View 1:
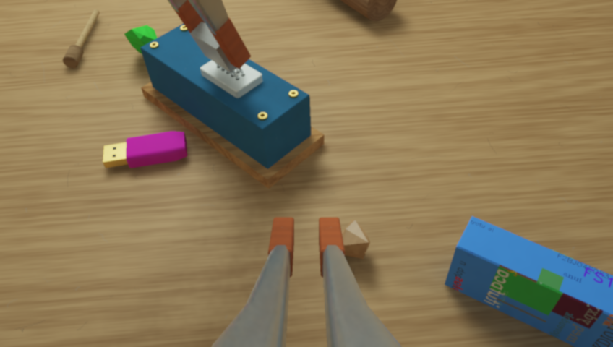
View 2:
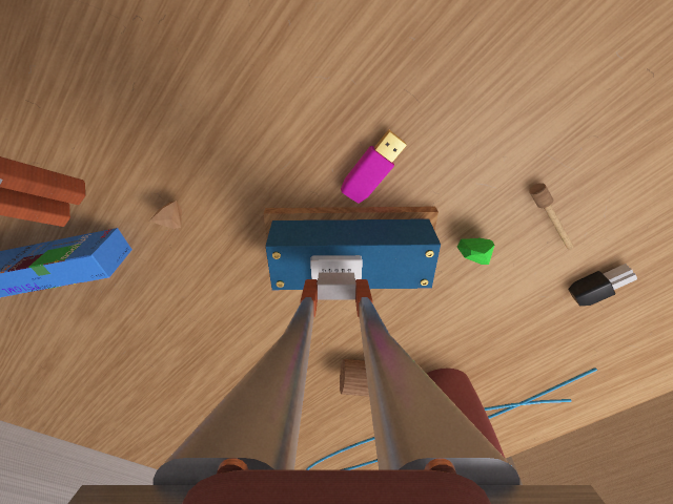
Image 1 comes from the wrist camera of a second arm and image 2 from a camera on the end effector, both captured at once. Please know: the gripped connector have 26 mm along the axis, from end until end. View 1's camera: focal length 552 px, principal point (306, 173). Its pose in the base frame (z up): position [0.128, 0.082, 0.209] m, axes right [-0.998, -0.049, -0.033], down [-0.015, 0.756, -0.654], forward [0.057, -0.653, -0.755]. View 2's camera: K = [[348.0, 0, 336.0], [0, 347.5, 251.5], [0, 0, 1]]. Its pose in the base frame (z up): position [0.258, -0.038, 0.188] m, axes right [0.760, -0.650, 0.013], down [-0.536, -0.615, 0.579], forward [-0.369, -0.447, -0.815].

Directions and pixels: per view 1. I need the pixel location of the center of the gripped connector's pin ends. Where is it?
(230, 69)
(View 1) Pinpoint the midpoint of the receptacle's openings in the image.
(230, 70)
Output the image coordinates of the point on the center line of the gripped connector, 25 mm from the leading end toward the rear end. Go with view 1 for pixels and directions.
(209, 36)
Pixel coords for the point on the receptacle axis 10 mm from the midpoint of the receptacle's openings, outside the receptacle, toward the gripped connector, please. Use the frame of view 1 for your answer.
(227, 54)
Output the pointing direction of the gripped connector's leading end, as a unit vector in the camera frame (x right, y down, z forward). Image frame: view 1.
[0.25, 0.42, 0.87]
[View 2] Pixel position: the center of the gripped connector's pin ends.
(336, 274)
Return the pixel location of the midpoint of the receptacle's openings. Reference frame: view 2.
(336, 272)
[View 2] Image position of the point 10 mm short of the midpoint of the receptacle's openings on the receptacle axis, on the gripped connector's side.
(336, 284)
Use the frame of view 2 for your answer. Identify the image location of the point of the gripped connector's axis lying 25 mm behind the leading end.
(336, 291)
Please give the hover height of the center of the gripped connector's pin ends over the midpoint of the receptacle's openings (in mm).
1.1 mm
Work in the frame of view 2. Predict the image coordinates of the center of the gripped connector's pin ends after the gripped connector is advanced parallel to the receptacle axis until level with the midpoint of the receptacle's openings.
(336, 272)
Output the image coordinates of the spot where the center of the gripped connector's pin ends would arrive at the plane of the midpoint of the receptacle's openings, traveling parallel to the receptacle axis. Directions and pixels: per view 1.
(230, 70)
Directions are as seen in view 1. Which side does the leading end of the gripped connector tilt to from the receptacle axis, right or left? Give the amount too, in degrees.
right, 15 degrees
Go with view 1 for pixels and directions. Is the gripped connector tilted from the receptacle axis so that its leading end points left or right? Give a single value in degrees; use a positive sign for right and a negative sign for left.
15
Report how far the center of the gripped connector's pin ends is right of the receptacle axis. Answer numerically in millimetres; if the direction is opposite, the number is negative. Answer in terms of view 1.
0.0
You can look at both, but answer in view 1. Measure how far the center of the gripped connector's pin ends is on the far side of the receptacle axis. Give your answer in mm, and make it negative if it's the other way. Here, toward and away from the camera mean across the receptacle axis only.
0.0
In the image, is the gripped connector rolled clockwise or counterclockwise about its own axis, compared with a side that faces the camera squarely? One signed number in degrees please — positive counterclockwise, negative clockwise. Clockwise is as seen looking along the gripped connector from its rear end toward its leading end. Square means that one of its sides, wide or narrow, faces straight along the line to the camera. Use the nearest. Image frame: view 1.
19
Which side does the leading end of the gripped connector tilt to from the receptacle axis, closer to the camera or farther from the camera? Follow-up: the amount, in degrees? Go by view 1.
farther, 12 degrees
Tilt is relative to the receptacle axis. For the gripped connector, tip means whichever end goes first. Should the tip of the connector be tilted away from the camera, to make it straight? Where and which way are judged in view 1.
No
